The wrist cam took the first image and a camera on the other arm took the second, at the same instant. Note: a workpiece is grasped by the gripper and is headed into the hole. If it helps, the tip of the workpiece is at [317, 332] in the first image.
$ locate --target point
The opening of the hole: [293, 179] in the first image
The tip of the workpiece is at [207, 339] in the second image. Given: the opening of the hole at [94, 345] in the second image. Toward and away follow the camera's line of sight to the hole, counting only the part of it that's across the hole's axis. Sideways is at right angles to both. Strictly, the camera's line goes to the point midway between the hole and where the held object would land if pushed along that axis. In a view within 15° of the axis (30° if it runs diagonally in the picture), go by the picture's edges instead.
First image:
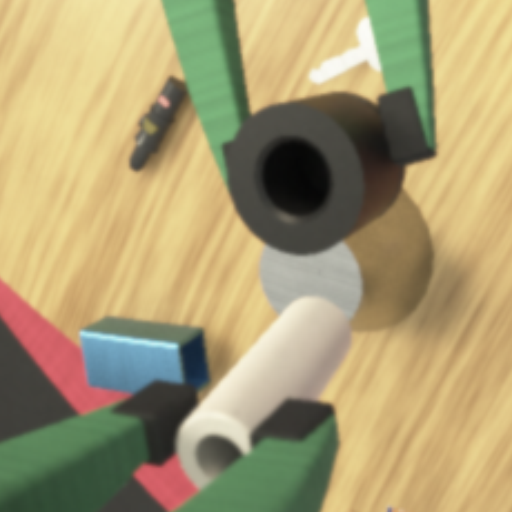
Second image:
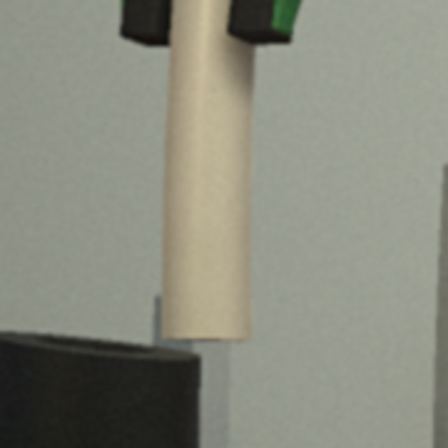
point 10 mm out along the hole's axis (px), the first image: [272, 188]
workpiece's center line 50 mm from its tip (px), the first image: [235, 440]
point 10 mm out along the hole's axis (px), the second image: [98, 268]
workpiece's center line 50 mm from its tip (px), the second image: [214, 20]
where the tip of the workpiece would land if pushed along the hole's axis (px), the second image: [207, 345]
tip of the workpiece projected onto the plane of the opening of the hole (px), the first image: [318, 330]

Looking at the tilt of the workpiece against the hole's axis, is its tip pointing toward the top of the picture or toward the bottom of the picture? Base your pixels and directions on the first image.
up

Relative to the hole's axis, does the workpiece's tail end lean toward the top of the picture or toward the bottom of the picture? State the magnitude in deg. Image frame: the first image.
down, 4 deg

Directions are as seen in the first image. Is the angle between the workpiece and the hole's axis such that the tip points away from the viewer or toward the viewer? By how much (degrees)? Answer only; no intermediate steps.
away, 4 deg

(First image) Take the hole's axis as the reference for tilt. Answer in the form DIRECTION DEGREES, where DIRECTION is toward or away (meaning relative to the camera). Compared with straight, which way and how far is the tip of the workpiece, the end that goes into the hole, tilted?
away 4

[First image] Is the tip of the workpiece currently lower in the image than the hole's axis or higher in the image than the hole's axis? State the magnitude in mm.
lower, 26.3 mm

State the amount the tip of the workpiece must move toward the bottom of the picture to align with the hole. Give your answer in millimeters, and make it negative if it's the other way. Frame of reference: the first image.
-26.3

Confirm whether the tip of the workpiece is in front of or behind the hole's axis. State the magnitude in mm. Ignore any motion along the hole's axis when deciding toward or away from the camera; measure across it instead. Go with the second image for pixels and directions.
behind, 24.2 mm

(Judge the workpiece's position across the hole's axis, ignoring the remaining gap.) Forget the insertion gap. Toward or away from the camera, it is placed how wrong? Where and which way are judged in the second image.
Too far away from the camera
